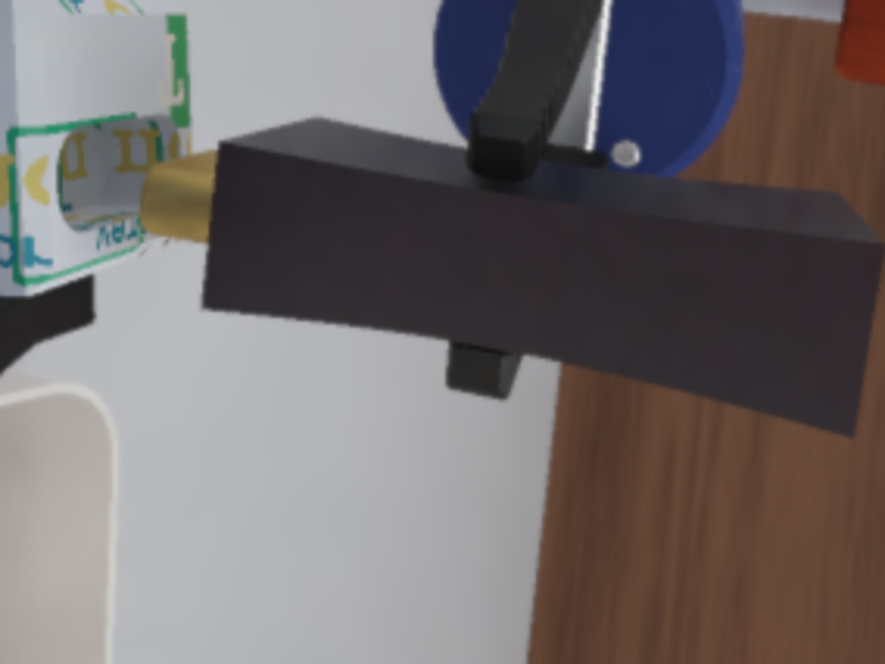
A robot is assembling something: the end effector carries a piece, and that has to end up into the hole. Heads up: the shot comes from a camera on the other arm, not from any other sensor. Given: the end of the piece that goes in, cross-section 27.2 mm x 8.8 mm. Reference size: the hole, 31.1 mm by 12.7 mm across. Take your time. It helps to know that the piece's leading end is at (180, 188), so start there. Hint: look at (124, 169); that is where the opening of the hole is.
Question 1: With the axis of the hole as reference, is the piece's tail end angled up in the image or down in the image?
Down
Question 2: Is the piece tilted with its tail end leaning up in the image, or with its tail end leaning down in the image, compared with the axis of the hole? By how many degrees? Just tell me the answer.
Down, 8°
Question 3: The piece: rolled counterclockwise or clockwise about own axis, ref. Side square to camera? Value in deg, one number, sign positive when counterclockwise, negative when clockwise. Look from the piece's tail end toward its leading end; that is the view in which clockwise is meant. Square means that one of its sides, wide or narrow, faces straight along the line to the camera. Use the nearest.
11
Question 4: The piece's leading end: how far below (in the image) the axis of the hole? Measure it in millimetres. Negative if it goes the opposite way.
2.2
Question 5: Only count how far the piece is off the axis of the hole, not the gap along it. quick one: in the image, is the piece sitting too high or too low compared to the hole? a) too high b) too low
b
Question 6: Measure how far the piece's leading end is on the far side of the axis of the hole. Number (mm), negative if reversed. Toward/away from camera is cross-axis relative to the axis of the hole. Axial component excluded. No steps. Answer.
9.1
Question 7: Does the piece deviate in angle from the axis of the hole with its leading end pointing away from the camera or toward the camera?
Toward
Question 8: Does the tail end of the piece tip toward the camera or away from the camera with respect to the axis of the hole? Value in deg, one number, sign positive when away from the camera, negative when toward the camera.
6
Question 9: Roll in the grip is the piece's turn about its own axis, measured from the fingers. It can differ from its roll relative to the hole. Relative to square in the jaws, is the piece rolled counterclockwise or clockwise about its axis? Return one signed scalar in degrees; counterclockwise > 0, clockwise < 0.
-12
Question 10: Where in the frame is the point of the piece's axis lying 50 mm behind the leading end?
(568, 253)
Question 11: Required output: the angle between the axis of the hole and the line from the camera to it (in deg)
60°
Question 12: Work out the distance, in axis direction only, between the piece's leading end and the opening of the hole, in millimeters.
3.2 mm
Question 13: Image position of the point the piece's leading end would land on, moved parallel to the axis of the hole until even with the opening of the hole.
(159, 187)
